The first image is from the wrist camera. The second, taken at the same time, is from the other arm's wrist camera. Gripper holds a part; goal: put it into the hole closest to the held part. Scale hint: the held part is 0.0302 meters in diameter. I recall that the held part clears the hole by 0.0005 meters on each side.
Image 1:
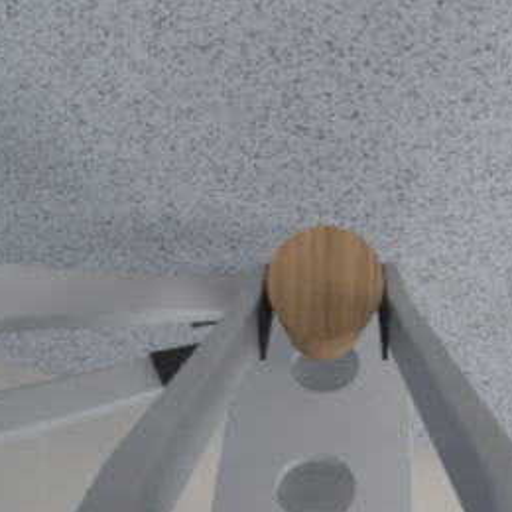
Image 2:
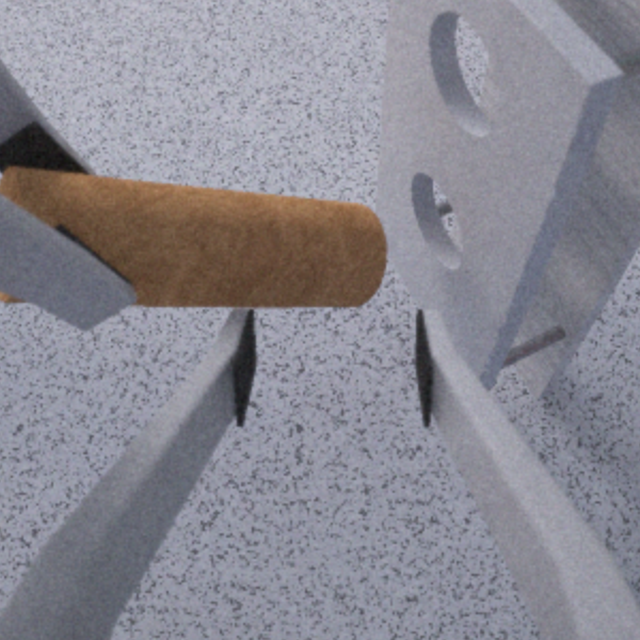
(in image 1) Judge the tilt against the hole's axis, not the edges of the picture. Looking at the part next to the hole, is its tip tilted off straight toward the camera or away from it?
Its tip is tilted off away from the camera.
